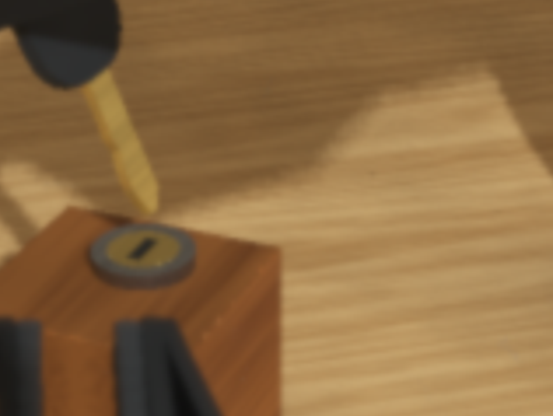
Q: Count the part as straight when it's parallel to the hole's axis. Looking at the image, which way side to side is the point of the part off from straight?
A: Right

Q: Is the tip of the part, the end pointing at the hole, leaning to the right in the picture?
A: Yes

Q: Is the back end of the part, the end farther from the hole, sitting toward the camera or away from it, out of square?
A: Away from it

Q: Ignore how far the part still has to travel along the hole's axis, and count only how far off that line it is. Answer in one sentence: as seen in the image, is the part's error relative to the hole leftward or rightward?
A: Its error is rightward.

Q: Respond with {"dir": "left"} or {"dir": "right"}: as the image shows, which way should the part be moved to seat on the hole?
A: {"dir": "left"}
